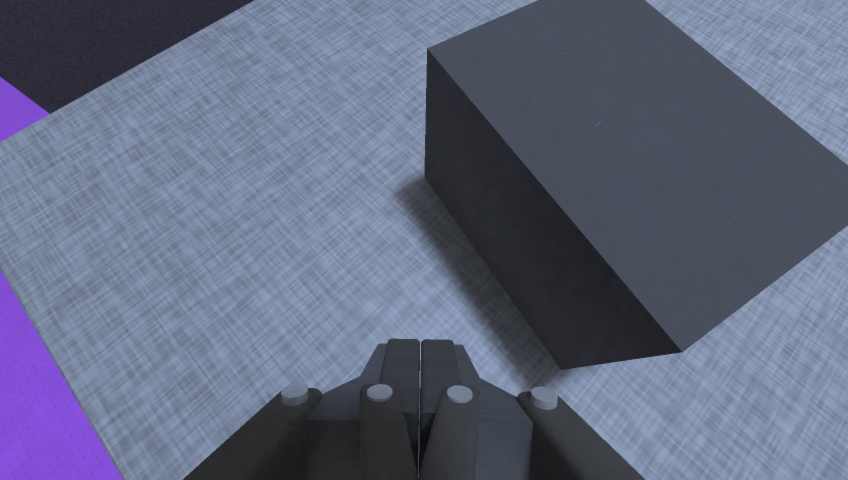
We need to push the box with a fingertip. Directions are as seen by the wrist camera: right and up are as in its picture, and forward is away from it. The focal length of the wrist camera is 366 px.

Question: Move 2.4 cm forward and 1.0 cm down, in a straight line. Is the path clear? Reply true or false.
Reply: true

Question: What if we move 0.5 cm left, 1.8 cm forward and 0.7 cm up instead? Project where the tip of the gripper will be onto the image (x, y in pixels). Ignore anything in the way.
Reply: (404, 323)
